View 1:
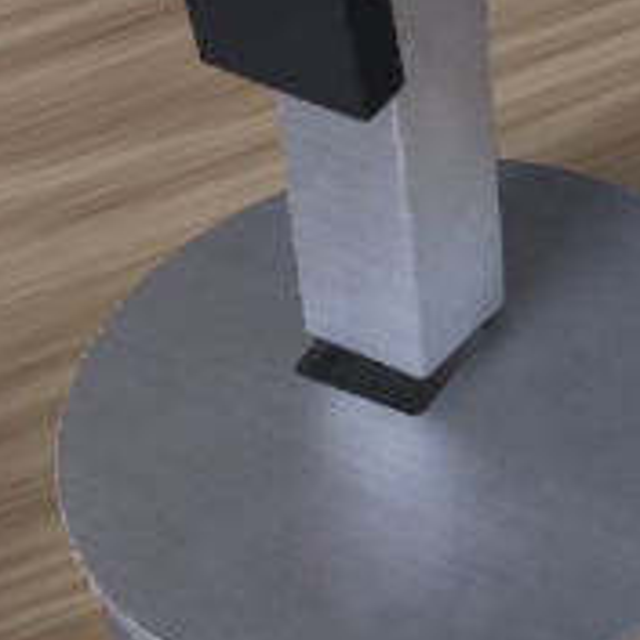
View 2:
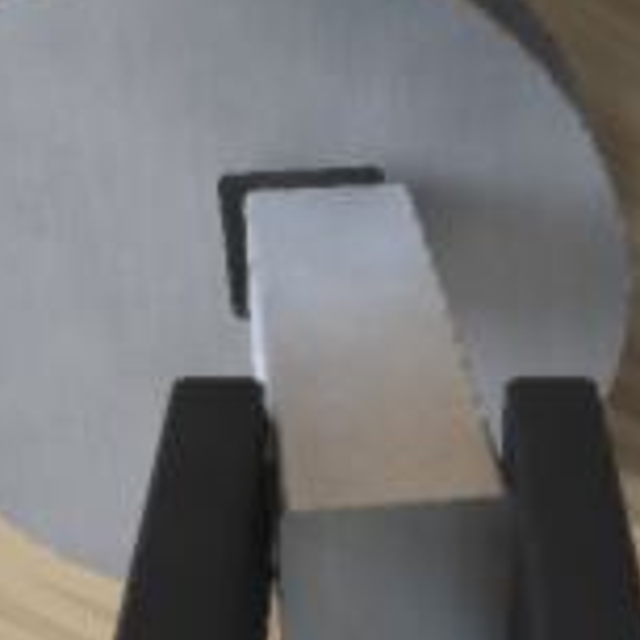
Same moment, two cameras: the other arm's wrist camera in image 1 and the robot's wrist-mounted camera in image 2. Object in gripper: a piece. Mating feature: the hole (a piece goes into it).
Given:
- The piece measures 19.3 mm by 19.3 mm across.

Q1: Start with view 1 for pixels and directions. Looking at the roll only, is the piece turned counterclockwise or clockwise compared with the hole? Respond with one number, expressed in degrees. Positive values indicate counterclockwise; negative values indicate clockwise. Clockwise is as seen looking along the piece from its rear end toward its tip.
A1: -3
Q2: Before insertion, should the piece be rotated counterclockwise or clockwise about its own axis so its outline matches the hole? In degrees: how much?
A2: 3° counterclockwise
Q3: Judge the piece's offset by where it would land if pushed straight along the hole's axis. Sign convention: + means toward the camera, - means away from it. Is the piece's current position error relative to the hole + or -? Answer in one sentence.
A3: The error is -.
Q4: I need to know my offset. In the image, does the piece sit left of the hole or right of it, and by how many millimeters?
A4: Right of it, 2.3 mm
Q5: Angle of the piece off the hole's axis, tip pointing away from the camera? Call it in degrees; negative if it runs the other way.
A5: -6
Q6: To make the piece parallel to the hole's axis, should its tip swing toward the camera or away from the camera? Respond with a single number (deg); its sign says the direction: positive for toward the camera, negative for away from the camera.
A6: -6
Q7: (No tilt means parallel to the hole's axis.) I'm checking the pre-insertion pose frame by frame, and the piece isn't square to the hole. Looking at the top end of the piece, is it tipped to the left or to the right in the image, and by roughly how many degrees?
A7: To the right, about 5°
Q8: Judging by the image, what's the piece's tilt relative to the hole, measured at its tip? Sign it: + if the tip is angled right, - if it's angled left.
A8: -5°
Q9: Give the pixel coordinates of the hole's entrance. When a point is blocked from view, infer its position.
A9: [394, 343]
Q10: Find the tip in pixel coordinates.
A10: [406, 313]
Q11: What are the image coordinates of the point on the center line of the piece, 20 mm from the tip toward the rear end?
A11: [393, 189]
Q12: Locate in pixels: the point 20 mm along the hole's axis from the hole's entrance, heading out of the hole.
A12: [370, 233]
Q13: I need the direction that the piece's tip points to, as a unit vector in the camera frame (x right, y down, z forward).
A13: [0.02, 0.70, 0.71]
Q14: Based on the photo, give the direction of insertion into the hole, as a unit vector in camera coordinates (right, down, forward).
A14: [0.08, 0.62, 0.78]
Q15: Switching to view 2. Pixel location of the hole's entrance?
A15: [306, 244]
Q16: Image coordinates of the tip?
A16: [328, 261]
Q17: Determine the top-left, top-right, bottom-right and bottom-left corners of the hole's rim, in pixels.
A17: [215, 174], [383, 165], [393, 312], [232, 320]
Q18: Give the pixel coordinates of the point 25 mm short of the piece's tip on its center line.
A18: [350, 369]
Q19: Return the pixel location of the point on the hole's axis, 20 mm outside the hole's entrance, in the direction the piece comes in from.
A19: [298, 327]
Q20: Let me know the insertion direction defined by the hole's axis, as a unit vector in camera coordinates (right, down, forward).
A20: [0.00, -0.45, 0.89]
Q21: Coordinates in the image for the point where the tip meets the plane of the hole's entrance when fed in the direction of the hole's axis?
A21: [329, 248]
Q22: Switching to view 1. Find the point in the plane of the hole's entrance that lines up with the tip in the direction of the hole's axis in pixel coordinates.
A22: [409, 331]
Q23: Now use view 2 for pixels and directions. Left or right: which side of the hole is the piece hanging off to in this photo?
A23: right
